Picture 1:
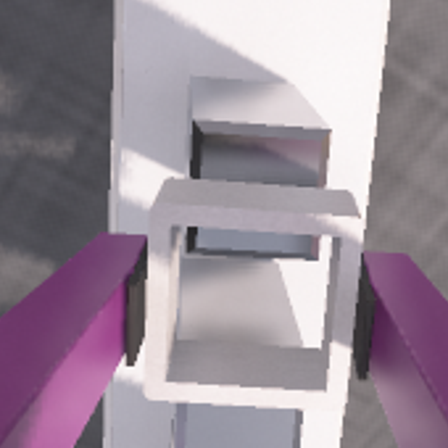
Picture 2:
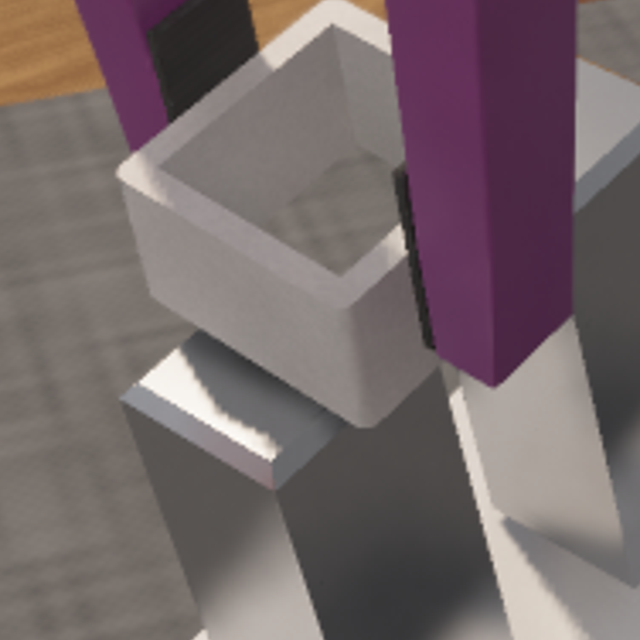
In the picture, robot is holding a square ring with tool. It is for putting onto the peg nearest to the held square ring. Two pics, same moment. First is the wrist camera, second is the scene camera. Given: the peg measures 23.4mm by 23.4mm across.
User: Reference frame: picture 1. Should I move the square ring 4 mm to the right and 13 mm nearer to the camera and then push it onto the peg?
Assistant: Not yet. Tilt the square ring's tail end 5.0° to the right, pivoting on its leading end. Then make that move, and slide it straight on.
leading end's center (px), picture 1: [253, 274]
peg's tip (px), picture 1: [258, 194]
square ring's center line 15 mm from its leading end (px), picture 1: [251, 304]
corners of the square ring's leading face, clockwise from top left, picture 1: [162, 175], [355, 190], [338, 366], [156, 355]
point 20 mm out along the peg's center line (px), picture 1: [268, 226]
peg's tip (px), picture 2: [272, 359]
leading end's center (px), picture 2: [361, 266]
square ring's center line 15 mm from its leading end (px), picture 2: [340, 166]
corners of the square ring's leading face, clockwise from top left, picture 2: [144, 294], [355, 114], [575, 238], [368, 435]
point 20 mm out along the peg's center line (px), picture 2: [228, 218]
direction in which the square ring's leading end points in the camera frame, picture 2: [0.05, 0.75, 0.66]
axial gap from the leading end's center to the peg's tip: 2 mm
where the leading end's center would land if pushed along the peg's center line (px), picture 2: [364, 277]
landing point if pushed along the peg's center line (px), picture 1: [253, 271]
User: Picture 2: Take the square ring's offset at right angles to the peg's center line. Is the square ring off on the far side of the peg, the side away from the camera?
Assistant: Yes
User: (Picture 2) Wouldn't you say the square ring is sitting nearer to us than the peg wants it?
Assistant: No
